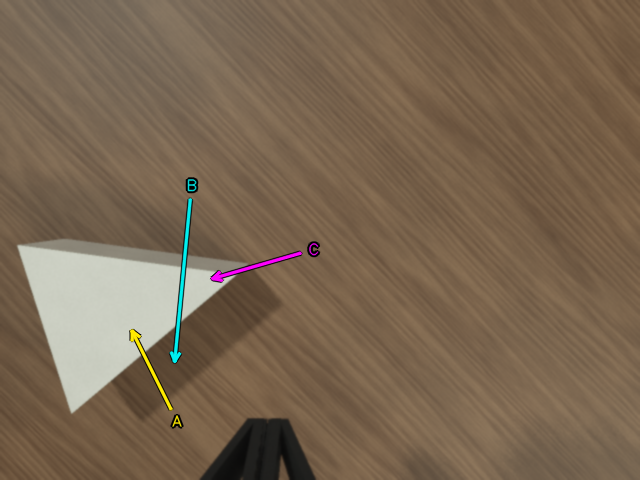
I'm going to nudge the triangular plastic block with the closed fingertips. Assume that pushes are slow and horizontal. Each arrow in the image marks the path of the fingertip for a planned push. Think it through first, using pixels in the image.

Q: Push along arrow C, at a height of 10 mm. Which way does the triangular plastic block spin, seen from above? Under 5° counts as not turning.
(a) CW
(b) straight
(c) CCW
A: Center of mass: (126, 302)
Path: (300, 253) to (212, 278)
Looking along the push, its line passes 1 mm left of the center of mass.
That leaves almost no lever to turn it.
Answer: b
